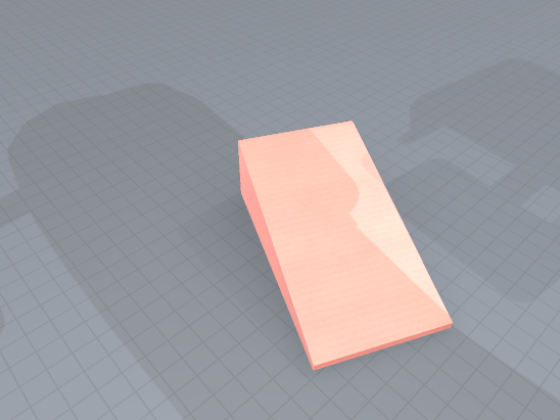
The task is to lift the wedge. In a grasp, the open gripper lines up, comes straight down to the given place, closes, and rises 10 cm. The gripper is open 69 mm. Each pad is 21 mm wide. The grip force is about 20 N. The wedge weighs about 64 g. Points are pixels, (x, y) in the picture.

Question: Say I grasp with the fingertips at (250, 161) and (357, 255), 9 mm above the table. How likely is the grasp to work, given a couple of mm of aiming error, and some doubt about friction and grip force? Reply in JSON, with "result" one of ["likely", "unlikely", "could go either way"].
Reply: {"result": "unlikely"}
